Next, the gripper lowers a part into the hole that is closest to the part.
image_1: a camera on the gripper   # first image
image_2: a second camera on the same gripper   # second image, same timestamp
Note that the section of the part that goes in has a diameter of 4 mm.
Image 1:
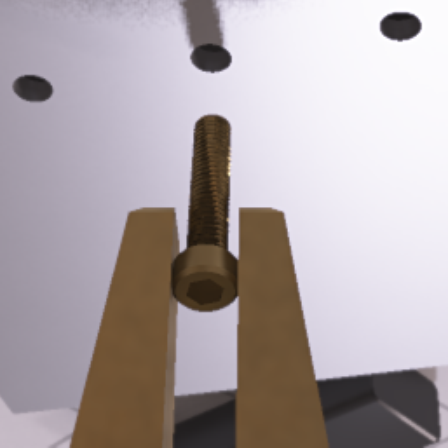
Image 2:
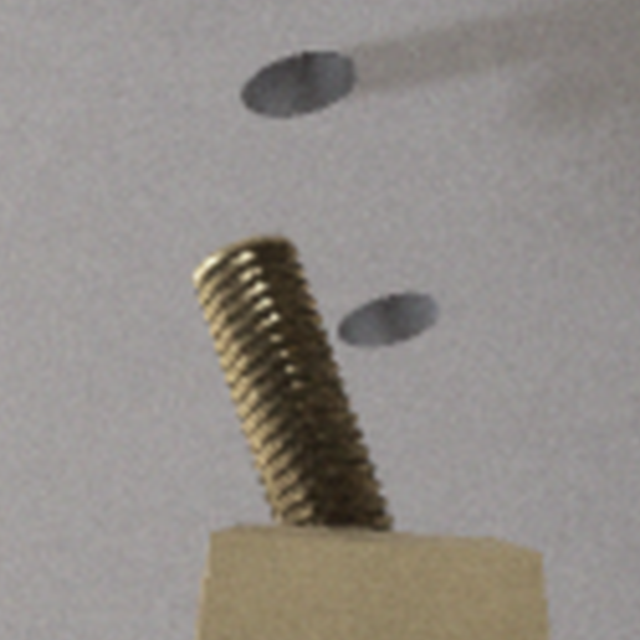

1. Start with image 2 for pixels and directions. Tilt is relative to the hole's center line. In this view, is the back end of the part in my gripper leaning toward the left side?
No
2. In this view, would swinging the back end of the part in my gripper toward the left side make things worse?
No
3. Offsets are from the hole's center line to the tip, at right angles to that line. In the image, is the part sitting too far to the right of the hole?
No
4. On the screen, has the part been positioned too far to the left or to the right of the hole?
It has been positioned too far to the left.
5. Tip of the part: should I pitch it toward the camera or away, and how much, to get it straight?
Away, 4°
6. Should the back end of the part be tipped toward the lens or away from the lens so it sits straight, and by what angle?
Toward the lens, 4°
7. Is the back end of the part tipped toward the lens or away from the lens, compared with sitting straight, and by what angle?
Away from the lens, 4°
